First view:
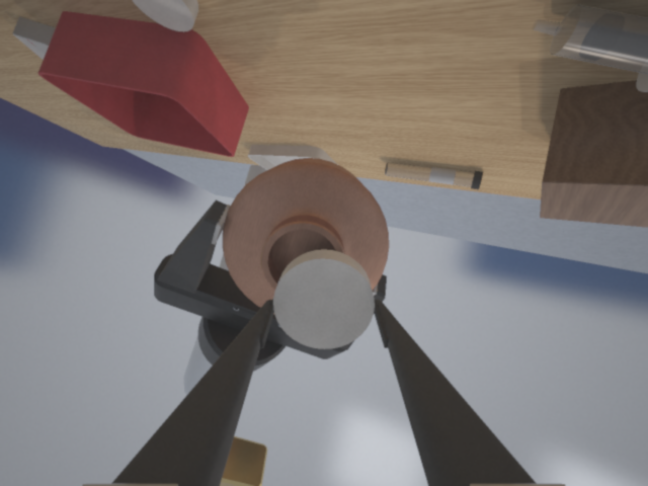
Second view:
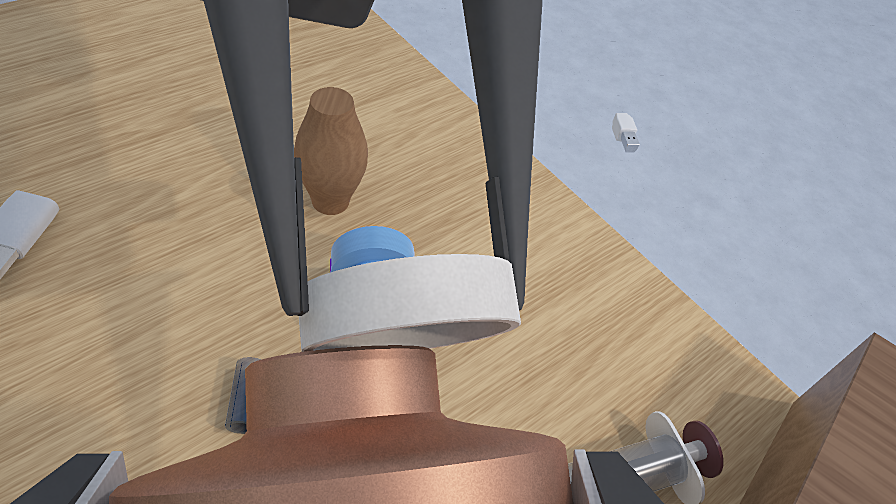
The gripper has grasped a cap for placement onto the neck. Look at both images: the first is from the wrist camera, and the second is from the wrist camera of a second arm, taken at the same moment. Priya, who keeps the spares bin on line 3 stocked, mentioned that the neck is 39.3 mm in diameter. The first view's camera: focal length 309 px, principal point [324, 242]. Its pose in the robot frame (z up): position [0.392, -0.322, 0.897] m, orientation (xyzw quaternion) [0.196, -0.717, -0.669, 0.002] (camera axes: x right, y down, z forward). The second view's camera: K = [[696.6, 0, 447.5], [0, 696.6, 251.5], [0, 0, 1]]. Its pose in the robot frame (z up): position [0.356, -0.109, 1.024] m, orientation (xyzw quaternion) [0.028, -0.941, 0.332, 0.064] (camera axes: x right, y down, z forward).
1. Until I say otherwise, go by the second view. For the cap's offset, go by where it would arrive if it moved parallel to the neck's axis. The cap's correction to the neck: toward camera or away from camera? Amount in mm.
Away from camera, 9.8 mm.

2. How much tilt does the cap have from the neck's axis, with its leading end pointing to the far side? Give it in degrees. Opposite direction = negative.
+1

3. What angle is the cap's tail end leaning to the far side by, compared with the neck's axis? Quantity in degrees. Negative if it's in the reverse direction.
-1

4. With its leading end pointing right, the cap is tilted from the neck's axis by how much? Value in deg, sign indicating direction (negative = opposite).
+2

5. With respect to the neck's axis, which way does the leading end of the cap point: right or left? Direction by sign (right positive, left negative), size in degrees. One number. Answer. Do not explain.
+2
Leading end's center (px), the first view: [324, 293]
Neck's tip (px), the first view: [303, 263]
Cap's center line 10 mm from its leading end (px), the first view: [323, 304]
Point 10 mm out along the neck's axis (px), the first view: [301, 271]
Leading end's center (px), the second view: [412, 340]
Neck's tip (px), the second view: [341, 359]
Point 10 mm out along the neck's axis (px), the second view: [339, 312]
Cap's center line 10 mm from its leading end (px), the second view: [406, 291]
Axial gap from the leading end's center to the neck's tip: 1.4 mm
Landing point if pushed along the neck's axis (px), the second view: [413, 346]
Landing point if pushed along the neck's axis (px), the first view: [324, 292]
